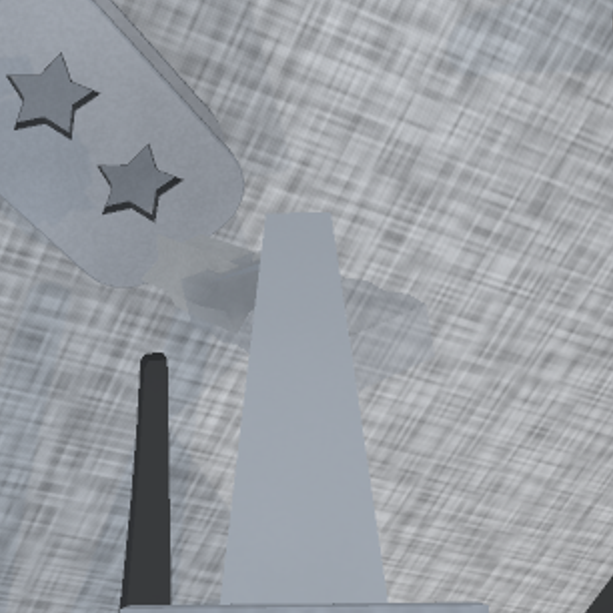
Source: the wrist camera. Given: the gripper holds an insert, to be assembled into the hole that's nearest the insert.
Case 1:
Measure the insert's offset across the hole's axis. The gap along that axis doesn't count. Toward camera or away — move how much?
0.8 mm away from the camera.

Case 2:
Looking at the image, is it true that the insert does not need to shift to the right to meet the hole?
Yes

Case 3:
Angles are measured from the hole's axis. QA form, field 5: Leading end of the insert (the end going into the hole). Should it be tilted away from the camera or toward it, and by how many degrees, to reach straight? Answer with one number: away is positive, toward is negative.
-14°

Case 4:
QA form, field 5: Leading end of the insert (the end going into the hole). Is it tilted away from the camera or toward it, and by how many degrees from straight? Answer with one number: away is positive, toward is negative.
14°

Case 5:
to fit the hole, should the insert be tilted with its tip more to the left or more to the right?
right
